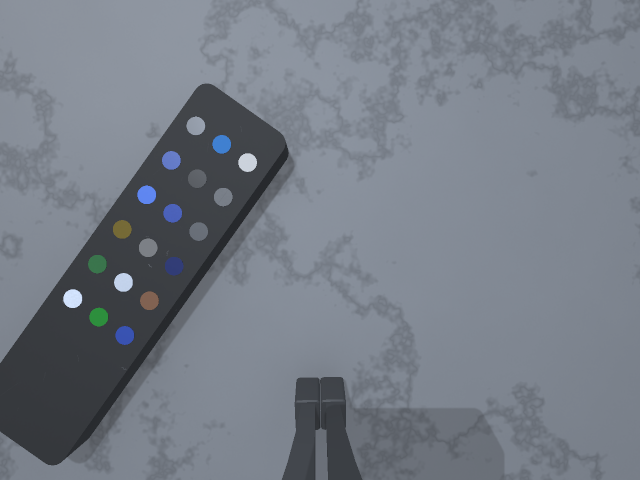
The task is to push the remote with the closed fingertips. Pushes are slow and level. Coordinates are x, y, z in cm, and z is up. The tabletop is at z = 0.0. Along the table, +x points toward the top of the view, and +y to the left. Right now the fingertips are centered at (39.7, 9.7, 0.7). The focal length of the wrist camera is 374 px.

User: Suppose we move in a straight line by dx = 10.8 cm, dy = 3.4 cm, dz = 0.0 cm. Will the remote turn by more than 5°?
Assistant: Yes.

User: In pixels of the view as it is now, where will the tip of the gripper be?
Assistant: (235, 124)

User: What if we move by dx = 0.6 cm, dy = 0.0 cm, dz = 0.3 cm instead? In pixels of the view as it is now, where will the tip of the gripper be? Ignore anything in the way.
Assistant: (320, 378)

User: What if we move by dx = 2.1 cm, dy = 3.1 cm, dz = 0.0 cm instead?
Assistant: (244, 339)

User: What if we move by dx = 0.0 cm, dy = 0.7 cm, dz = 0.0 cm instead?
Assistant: (303, 390)
